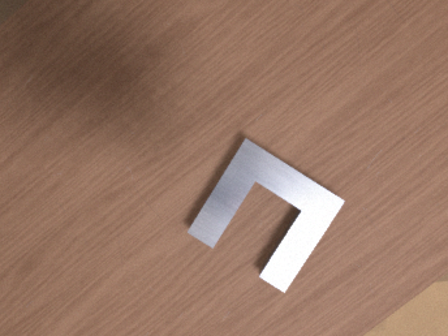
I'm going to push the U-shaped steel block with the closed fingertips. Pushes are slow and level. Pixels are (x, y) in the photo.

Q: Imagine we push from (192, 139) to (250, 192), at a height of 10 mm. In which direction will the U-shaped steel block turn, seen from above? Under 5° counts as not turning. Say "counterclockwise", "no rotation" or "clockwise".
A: no rotation
